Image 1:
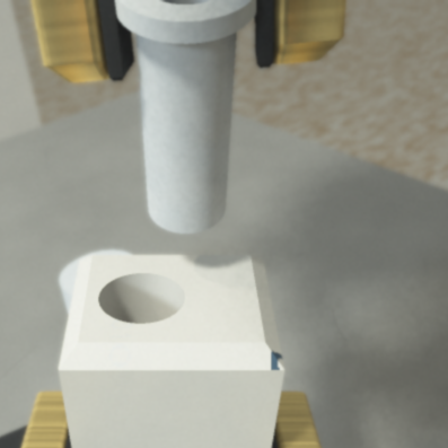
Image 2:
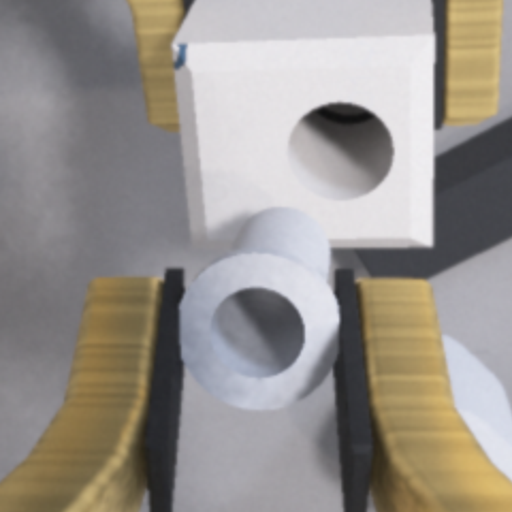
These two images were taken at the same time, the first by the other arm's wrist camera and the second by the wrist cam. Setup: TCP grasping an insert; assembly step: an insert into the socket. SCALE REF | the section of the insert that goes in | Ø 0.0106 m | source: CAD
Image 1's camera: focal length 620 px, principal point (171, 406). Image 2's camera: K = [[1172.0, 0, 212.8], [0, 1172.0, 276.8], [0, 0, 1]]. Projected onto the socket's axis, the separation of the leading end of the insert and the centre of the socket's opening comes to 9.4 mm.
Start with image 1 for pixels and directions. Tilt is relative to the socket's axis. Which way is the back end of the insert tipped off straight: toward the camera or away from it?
The back end is tipped toward the camera.
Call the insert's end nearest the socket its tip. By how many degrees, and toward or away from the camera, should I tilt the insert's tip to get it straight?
14 degrees, toward the camera.
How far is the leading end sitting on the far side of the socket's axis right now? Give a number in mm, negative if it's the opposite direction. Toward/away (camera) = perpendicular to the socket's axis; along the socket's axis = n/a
7.7
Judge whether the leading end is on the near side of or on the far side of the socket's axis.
far side
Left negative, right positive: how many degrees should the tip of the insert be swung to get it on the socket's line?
-2°
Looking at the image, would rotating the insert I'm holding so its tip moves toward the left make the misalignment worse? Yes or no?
No
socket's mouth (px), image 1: (141, 297)
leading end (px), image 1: (187, 206)
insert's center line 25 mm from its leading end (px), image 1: (186, 9)
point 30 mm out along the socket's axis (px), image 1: (131, 55)
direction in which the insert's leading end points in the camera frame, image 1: [0.02, 0.52, 0.85]
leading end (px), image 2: (281, 253)
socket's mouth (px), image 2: (340, 152)
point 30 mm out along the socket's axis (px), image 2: (325, 284)
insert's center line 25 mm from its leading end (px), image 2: (260, 324)
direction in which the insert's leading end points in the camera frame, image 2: [0.13, -0.27, 0.95]
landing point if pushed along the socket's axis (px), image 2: (288, 215)
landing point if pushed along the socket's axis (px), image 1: (185, 265)
